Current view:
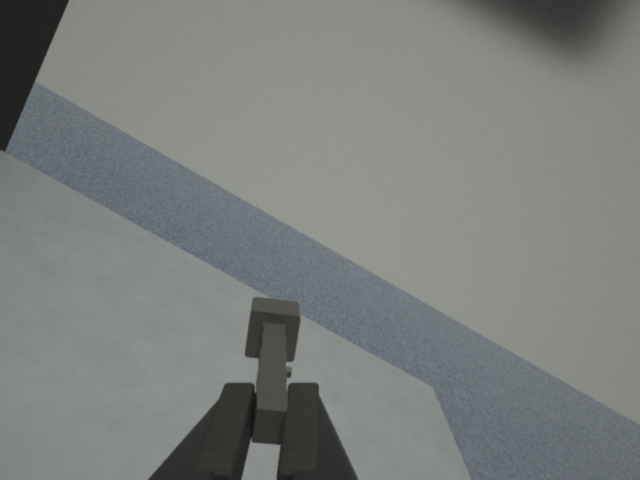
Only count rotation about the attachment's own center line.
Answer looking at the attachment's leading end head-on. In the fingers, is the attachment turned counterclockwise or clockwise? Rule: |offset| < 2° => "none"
Counterclockwise
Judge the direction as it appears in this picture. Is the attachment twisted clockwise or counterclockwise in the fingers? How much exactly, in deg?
Clockwise, 9°
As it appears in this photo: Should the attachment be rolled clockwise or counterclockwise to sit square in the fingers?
Counterclockwise
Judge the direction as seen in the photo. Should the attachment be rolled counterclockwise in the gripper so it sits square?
Yes
